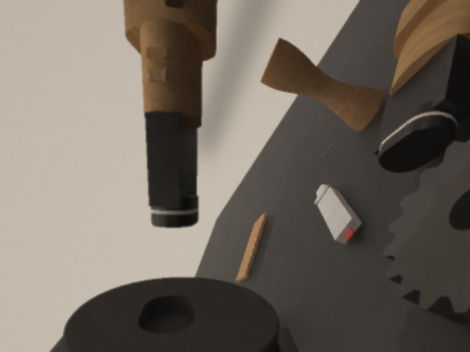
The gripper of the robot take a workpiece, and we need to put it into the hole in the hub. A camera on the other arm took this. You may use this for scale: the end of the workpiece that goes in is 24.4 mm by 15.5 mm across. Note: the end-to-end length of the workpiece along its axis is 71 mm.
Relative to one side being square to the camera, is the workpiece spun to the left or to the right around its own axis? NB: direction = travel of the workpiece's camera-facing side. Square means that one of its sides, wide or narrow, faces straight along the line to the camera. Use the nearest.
Left

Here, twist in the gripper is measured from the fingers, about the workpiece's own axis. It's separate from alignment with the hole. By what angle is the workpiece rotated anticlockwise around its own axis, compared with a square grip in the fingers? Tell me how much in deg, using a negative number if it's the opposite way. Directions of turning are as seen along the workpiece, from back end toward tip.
-20

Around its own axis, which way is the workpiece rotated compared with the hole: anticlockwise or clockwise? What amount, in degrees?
Clockwise, 10°

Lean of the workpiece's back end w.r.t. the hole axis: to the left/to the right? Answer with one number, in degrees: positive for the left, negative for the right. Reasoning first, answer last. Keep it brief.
Tip at x=176, y=223
50 mm back along its center line: x=173, y=67
If it were straight, that would be at x=170, y=64
The difference has a component of 3.7 px to the right
At about 3.15 px/mm, that's 3.7 / 3.15 = 1.2 mm
Its back end leans asin(1.2 / 50) = 1° that way, so its tip points to the left
So: -1

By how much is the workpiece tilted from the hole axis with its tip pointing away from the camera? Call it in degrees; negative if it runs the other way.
-2

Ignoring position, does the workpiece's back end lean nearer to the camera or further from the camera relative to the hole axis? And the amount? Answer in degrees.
Further, 2°

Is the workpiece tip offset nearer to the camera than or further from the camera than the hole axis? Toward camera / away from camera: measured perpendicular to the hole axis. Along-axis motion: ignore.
Further

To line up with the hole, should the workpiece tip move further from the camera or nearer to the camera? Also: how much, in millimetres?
Nearer, 30.3 mm

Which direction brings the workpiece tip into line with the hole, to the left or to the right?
Left

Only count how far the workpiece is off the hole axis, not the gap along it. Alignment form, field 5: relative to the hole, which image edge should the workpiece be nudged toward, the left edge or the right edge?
Left edge
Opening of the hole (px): x=168, y=312
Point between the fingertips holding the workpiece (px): x=170, y=34
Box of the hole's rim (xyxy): [137, 295, 195, 333]
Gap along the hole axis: 21.6 mm
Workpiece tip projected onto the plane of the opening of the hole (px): x=178, y=277
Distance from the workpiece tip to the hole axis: 30.6 mm
